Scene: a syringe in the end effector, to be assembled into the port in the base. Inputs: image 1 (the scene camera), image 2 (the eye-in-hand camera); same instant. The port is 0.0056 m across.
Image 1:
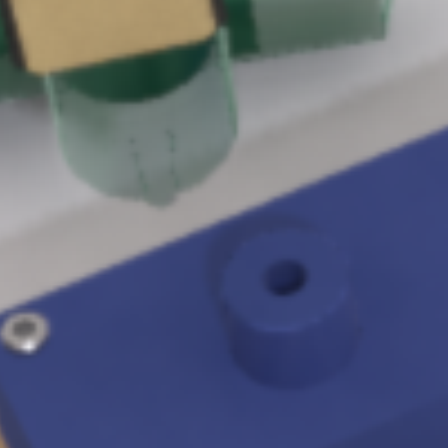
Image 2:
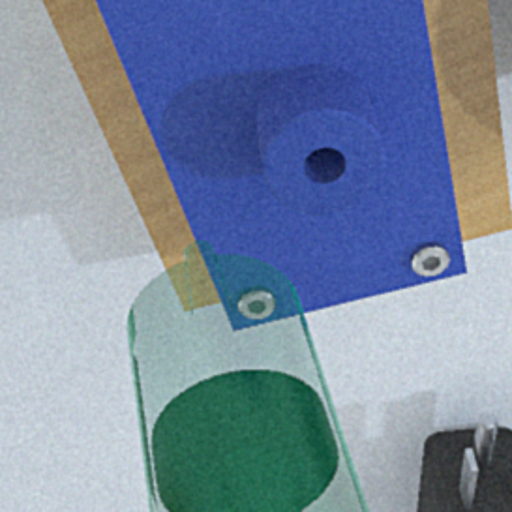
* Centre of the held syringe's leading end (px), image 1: [161, 194]
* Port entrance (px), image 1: [284, 277]
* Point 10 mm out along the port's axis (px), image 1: [275, 224]
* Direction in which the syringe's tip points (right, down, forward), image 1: [0.03, 0.61, 0.79]
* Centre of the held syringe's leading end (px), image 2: [198, 252]
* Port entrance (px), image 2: [324, 165]
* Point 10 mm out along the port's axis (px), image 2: [334, 211]
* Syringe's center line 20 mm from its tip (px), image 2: [221, 352]
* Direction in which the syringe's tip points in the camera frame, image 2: [-0.23, -0.67, 0.71]
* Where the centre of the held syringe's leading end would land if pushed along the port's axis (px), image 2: [198, 250]
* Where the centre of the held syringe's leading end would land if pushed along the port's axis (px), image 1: [161, 196]

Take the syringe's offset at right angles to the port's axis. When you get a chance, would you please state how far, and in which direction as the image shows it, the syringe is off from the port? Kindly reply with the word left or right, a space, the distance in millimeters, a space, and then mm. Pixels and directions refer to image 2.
left 17.8 mm

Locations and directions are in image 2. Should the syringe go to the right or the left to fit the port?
It should go to the right.

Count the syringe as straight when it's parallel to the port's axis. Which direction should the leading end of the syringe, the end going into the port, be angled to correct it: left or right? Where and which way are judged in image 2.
right

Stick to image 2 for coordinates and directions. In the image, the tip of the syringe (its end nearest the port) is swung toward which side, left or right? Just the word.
left

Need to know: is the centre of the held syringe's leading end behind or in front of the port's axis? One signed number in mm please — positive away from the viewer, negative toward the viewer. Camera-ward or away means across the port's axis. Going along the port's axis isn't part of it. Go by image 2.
+11.5

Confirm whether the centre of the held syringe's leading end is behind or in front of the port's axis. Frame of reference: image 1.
Behind

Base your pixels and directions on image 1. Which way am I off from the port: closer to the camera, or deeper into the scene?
Deeper into the scene.

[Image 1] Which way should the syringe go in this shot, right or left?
It should go right.

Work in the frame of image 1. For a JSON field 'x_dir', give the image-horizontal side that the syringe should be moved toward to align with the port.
right
